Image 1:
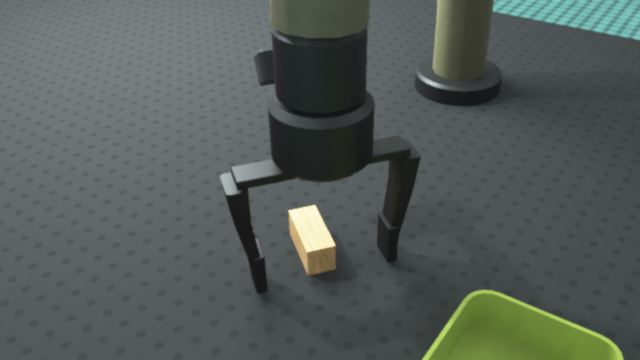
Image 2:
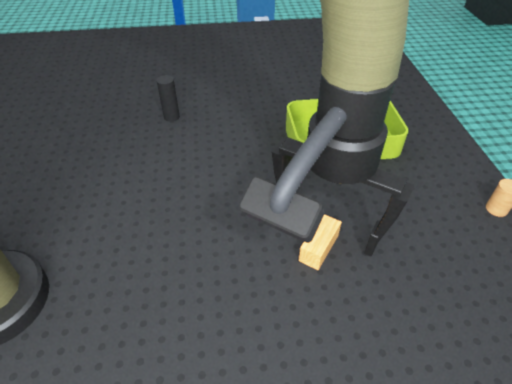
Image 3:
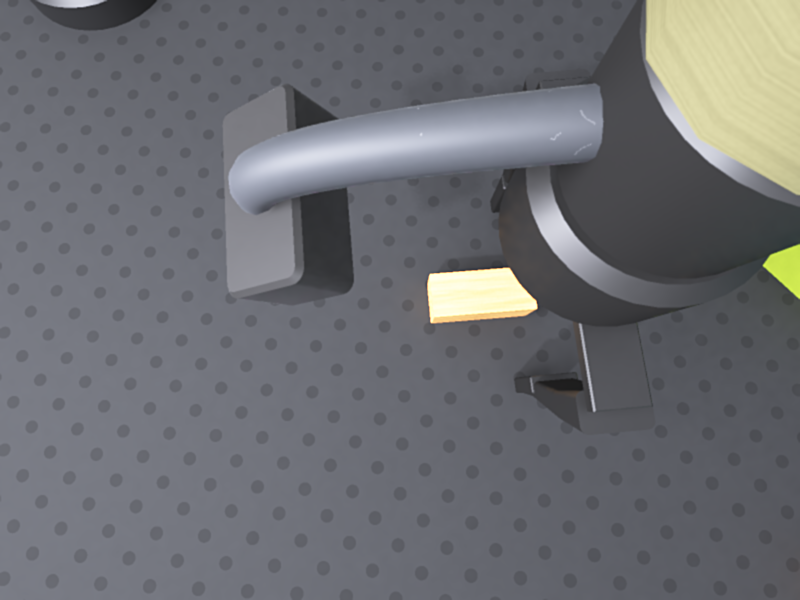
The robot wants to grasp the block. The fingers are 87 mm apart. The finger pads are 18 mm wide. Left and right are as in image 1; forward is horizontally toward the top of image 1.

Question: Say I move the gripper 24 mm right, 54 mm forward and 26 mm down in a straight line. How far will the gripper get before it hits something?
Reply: About 9 mm
